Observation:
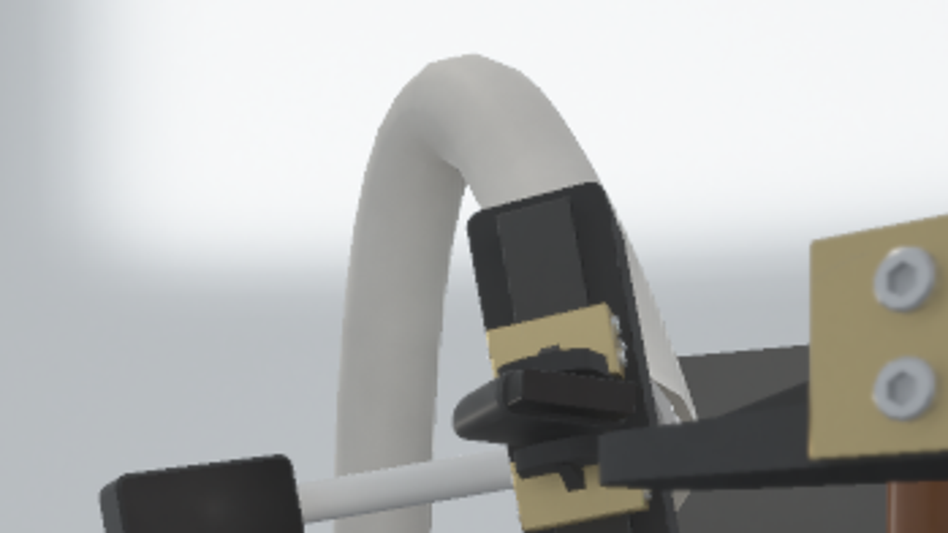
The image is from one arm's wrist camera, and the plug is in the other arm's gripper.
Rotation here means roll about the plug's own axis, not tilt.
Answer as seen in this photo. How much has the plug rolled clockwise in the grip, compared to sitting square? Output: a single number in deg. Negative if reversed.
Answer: 16
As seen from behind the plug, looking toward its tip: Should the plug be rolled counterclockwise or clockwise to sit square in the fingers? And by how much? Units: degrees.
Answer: 16° clockwise
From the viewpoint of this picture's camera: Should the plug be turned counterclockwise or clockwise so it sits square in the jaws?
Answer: counterclockwise
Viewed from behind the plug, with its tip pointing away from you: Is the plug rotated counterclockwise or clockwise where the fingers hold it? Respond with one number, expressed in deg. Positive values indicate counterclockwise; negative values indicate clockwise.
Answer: 16
